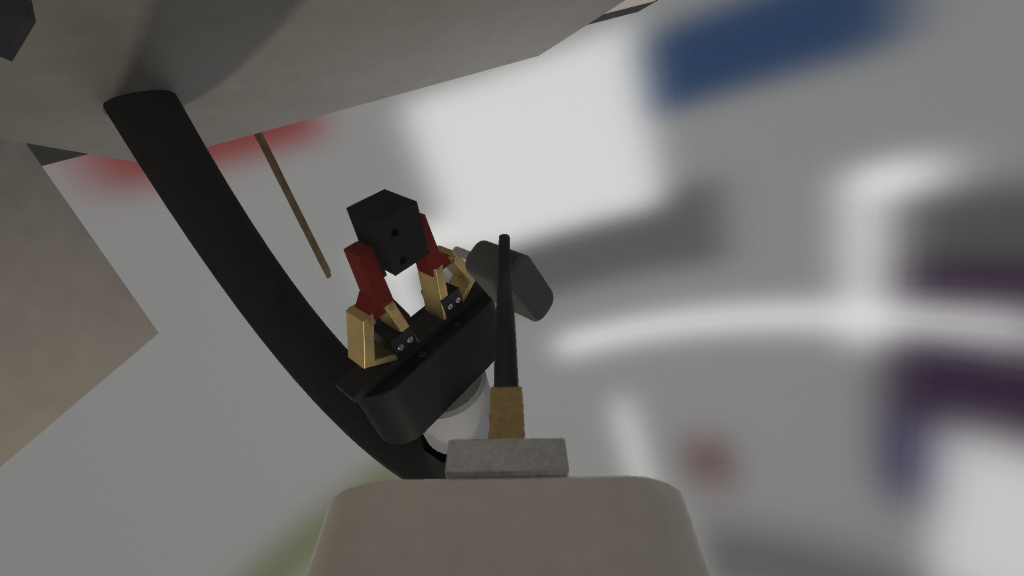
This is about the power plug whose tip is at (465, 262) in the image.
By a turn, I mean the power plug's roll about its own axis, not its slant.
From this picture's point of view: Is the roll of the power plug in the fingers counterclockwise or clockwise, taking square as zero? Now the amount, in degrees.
Counterclockwise, 29 degrees
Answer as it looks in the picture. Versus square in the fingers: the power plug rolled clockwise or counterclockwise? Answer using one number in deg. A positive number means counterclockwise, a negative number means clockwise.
29
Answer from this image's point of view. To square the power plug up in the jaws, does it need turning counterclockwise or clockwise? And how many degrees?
Clockwise, 29 degrees
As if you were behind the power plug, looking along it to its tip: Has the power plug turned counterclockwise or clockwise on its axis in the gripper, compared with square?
Counterclockwise
